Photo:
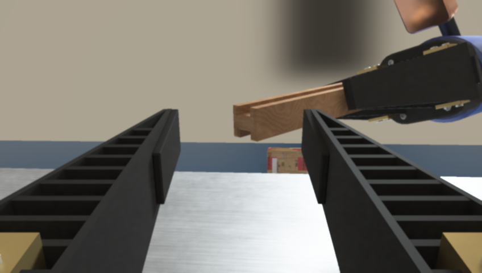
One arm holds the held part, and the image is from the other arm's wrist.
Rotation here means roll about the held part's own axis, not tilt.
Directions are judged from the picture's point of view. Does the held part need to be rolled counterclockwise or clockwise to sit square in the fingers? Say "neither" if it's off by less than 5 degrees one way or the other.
counterclockwise
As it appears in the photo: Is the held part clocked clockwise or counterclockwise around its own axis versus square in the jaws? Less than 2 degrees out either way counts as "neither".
clockwise
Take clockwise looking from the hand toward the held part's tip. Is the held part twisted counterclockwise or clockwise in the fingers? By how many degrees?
18 degrees counterclockwise
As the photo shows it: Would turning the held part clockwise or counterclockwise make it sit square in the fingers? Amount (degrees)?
18 degrees counterclockwise
